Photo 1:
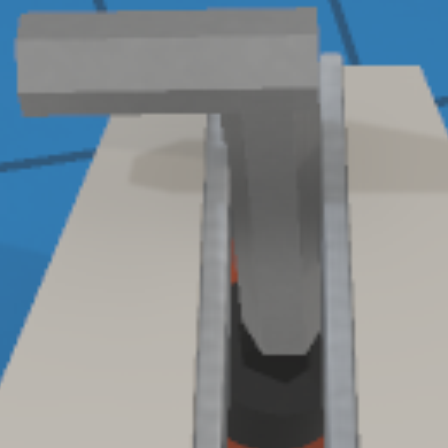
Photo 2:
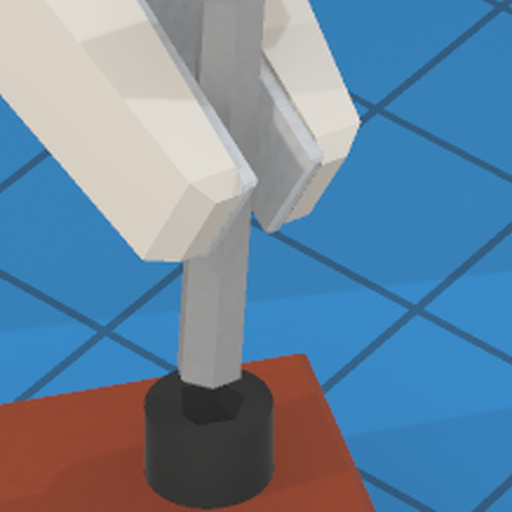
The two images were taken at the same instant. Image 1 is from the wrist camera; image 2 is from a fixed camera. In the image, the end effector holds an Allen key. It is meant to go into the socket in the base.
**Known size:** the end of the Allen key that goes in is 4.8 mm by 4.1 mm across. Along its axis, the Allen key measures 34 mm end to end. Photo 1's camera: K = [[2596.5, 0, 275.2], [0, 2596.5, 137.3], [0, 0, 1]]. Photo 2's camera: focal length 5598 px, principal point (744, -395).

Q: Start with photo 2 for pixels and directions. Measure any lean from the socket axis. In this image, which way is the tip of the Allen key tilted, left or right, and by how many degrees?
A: Left, 4 degrees

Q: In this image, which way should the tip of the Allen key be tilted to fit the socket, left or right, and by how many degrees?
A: Right, 4 degrees

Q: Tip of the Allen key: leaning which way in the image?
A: Left

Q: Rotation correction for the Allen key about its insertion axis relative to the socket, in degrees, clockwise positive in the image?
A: +23

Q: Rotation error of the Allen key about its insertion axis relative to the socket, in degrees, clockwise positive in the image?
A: -23

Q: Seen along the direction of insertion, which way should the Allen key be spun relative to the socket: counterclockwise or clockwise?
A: It should be spun clockwise.

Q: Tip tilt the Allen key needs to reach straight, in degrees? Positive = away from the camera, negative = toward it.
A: +6°

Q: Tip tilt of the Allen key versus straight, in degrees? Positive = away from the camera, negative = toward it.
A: -6°
